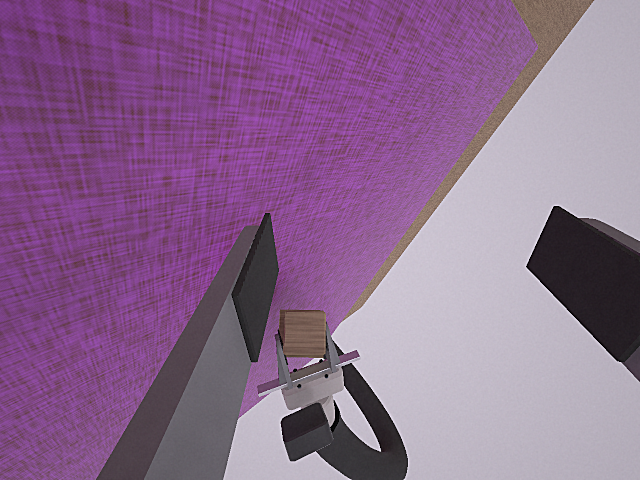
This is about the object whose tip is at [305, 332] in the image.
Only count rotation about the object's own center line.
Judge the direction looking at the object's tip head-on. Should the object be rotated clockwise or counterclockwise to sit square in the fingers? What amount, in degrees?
19° counterclockwise
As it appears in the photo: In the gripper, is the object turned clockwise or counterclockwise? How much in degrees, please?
19° clockwise
